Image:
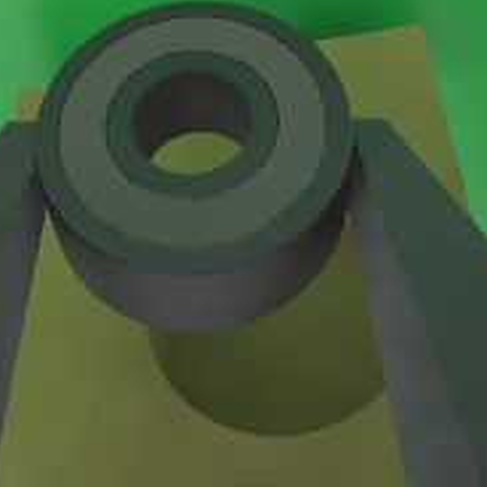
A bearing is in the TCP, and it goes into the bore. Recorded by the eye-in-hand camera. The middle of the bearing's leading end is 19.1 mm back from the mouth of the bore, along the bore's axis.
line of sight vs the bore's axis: 32°

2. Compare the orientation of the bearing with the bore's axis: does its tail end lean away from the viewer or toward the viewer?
toward
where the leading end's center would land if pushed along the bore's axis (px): (233, 271)
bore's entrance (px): (280, 285)

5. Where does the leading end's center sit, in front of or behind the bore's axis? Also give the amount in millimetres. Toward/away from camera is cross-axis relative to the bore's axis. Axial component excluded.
4.2 mm behind

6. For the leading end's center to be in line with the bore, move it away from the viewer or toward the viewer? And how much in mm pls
4.2 mm toward

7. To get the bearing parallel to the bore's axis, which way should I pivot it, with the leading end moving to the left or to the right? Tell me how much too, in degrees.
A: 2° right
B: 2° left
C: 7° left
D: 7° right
D

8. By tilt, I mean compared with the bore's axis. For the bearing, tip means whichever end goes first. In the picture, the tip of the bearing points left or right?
left
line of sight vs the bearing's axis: 32°
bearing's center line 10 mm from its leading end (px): (192, 131)
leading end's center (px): (199, 181)
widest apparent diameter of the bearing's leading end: 298 px
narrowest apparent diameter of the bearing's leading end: 268 px

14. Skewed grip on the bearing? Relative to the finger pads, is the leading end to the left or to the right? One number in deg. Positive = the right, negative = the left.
4
